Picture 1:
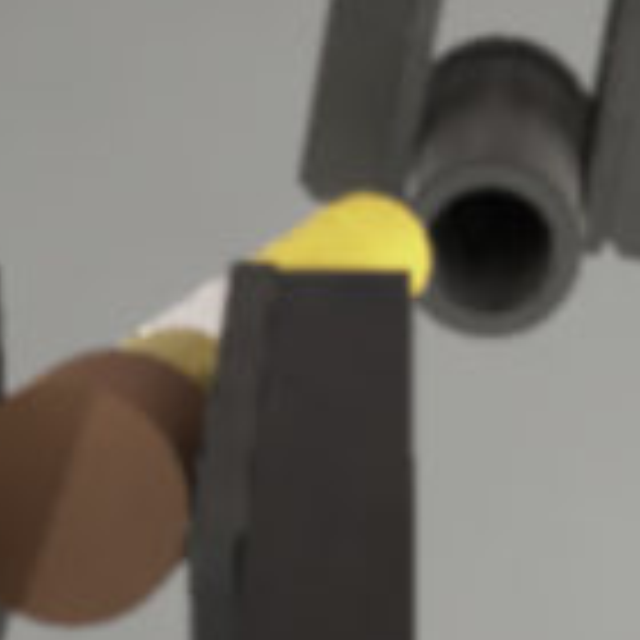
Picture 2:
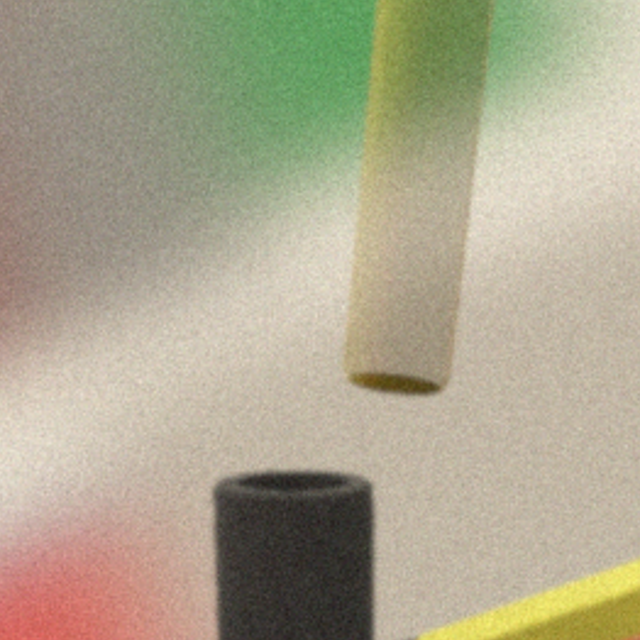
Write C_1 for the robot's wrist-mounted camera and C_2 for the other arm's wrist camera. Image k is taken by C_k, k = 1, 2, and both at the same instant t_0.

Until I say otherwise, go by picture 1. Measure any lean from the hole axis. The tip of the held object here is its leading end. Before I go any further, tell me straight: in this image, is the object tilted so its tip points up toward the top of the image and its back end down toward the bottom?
No
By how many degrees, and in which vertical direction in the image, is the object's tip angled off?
7° down
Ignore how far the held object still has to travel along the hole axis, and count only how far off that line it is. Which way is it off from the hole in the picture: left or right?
Left
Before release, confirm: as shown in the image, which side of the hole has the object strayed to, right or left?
Left
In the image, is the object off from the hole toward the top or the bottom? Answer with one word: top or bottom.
top
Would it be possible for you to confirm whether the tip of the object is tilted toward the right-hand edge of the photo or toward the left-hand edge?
It is tilted toward the right-hand edge.
